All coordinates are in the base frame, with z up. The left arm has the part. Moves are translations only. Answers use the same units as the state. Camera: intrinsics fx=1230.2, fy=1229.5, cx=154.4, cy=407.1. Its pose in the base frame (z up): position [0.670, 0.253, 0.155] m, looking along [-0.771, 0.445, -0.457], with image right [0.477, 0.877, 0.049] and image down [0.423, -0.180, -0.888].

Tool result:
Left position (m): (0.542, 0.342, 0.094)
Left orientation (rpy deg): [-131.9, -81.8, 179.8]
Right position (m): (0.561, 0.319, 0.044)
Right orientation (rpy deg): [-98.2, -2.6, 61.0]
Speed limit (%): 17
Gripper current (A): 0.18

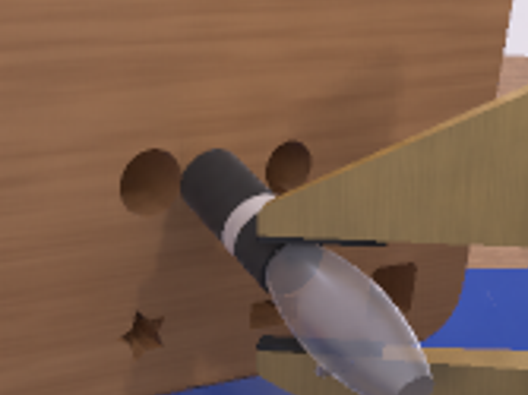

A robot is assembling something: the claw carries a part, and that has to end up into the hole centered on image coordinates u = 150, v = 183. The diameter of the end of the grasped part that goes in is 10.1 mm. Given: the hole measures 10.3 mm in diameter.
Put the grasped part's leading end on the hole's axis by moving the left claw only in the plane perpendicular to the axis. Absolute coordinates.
(0.542, 0.333, 0.094)

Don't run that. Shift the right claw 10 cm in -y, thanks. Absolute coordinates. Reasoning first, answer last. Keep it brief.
Now at (0.561, 0.319, 0.044)
Move by (0.000, -0.100, 0.000)
x: 0.561 + 0.000 = 0.561
y: 0.319 - 0.100 = 0.219
z: 0.044 + 0.000 = 0.044
So: (0.561, 0.219, 0.044)
